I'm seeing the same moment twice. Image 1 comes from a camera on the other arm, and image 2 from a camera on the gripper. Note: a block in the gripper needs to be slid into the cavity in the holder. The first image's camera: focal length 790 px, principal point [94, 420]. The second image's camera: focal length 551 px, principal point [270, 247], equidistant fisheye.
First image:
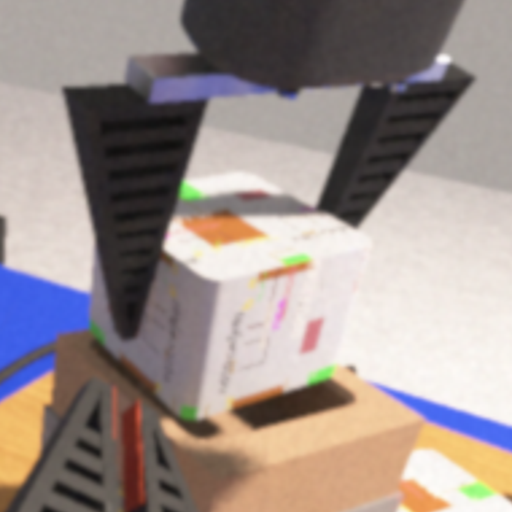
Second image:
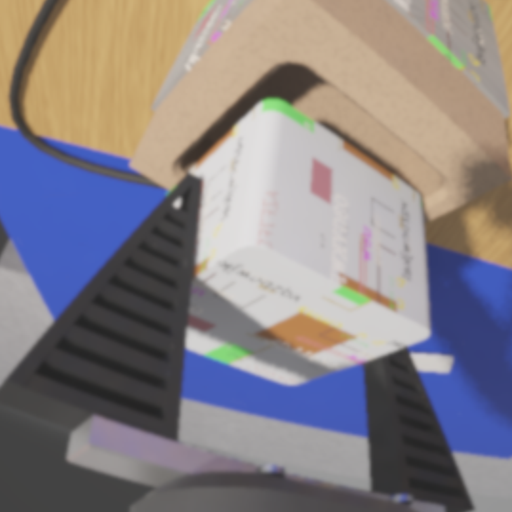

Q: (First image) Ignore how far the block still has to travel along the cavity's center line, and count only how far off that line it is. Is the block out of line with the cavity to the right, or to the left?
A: left
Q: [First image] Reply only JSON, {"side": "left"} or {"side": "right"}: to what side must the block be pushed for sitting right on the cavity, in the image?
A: {"side": "right"}
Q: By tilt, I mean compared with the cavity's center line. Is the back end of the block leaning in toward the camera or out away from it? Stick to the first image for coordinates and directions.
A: toward
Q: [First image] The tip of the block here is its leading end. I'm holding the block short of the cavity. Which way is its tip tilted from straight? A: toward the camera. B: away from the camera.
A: B
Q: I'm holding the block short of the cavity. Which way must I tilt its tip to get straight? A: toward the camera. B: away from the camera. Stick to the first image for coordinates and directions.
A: A
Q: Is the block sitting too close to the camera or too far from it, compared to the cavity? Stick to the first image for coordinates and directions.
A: Too far
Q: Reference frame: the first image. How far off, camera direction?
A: 5 mm too far from the camera.
